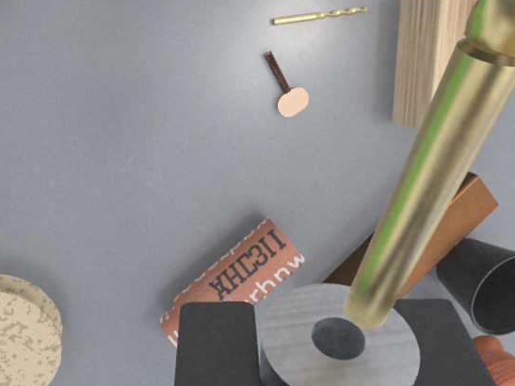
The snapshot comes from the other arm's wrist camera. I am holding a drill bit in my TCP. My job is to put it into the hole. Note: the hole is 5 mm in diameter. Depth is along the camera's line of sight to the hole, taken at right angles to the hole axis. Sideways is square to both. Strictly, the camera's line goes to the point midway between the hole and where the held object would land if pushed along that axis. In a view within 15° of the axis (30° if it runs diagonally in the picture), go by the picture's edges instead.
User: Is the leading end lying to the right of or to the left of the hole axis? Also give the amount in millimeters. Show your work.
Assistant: Leading end at [363, 313], hole at [338, 337]
Gap along the axis ≈ 3.8 mm
Pushed straight in, it lands at [356, 342]
Its miss has a component of 18.9 px to the right
Scale that way ≈ 11.38 px/mm
Offset = 18.9 / 11.38 = 1.7 mm
Answer: Right, 1.7 mm
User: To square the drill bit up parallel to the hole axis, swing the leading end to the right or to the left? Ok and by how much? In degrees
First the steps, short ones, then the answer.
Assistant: Leading end at [363, 313]
20 mm back along its center line: [461, 114]
If it were straight, that would be at [413, 94]
The difference has a component of 49.3 px to the right
At about 17.79 px/mm, that's 49.3 / 17.79 = 2.8 mm
Its rear end leans asin(2.8 / 20) = 8° that way, so its leading end points to the left
Answer: Right, 8°
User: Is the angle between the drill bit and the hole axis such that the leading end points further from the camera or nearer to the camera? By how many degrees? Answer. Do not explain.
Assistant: Further, 5°
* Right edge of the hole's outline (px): [365, 345]
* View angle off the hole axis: 41°
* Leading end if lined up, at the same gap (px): [343, 309]
